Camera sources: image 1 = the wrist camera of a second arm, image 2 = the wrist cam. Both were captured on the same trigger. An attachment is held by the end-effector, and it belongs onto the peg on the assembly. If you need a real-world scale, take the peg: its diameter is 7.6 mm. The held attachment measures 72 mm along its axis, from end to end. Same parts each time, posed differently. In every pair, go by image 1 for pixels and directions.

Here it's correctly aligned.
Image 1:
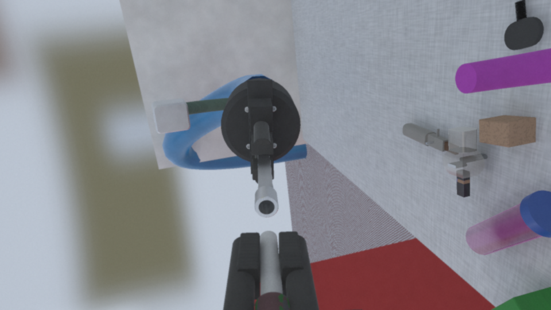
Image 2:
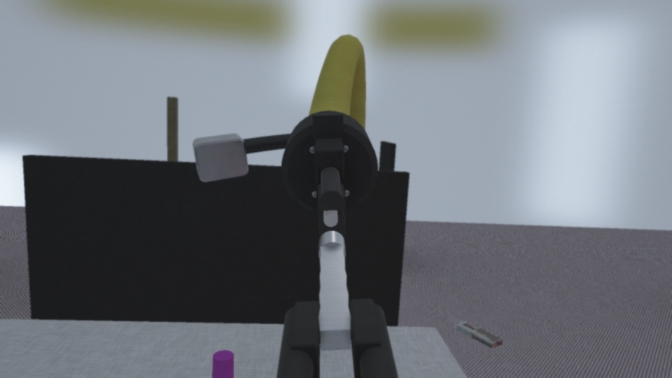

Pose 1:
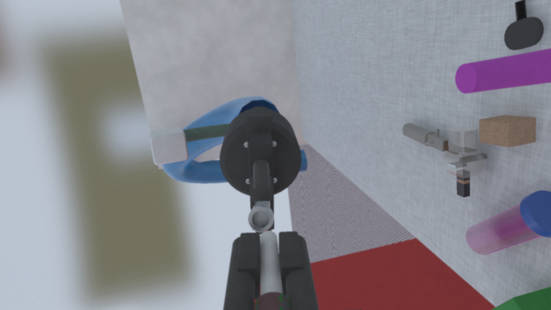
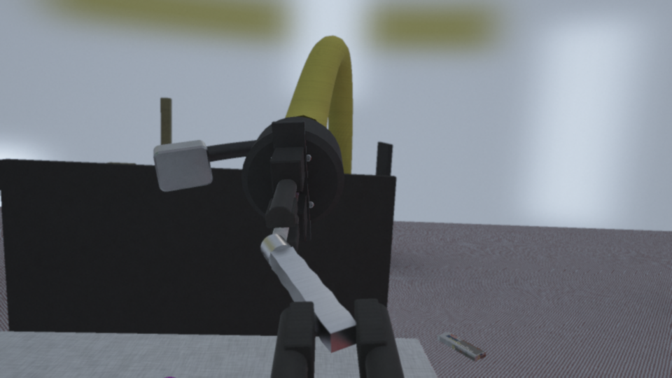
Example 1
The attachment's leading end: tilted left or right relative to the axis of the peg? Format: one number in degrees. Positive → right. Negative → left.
-2
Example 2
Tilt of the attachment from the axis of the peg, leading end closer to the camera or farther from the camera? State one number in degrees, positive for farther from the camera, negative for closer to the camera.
-25

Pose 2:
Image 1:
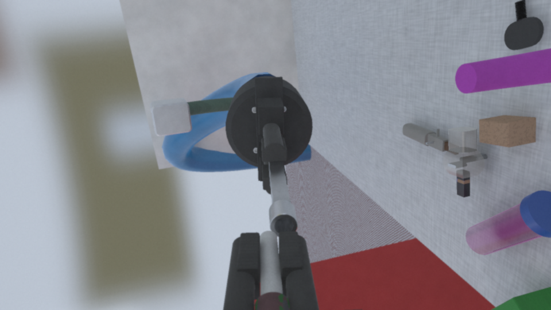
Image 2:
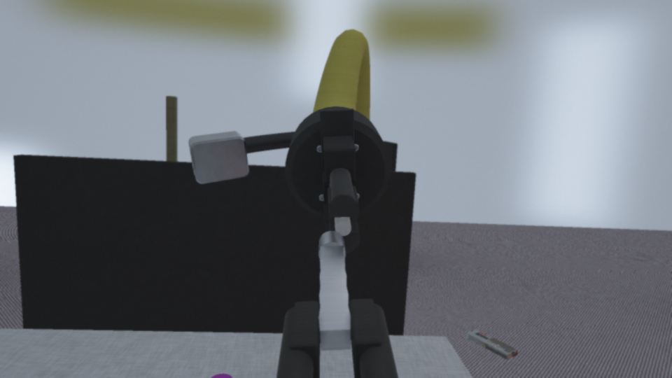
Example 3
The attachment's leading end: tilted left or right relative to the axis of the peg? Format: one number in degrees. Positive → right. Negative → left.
0
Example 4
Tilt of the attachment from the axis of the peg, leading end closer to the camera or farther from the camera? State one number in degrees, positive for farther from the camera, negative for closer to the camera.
0
